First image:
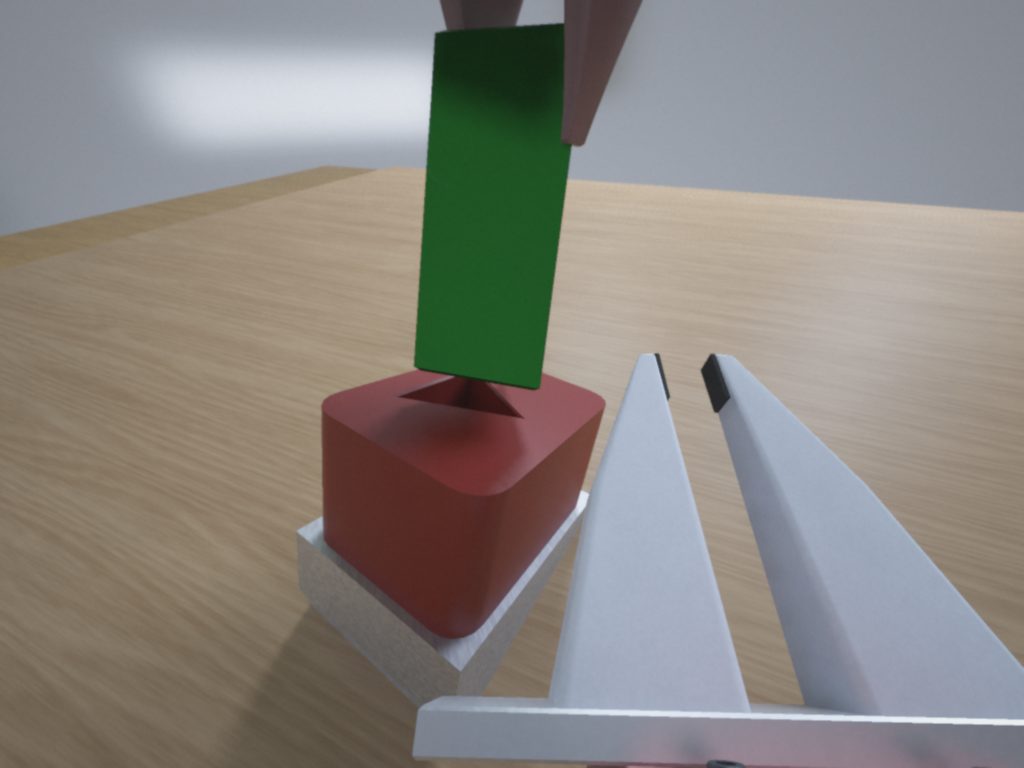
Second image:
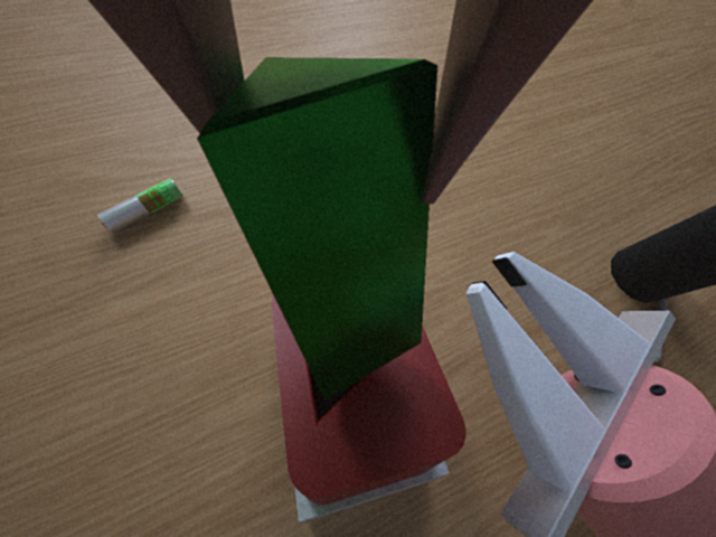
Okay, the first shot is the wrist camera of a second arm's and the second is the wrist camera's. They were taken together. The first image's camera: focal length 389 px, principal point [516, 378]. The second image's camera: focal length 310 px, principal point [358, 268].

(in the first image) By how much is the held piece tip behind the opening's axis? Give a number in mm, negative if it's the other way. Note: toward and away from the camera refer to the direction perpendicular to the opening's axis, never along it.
-6
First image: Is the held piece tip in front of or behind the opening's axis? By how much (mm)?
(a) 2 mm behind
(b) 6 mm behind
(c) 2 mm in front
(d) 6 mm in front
d
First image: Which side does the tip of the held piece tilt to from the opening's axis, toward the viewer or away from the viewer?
toward
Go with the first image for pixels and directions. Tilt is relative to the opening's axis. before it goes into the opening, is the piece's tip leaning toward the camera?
yes
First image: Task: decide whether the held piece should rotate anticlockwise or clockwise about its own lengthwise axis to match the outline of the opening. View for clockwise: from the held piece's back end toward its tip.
anticlockwise
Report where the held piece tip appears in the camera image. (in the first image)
[487, 374]
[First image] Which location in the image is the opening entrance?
[464, 391]
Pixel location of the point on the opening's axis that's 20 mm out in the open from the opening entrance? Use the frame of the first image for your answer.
[471, 338]
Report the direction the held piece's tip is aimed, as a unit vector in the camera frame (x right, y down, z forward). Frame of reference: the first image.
[-0.11, 0.97, 0.20]
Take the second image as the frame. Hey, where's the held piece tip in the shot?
[359, 347]
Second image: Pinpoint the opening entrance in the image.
[337, 361]
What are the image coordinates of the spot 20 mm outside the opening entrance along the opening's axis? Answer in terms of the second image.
[337, 339]
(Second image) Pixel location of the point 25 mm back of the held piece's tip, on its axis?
[351, 310]
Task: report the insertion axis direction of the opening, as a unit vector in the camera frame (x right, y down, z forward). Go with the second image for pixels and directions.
[-0.05, 0.64, 0.77]
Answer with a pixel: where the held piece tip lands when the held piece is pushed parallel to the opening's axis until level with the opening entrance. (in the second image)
[358, 357]
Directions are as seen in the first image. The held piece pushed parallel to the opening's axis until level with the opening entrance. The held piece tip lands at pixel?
[483, 401]
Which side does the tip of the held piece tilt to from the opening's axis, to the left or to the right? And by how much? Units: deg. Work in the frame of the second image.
10 degrees right
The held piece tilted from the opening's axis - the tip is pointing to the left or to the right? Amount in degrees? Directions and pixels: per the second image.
10 degrees right
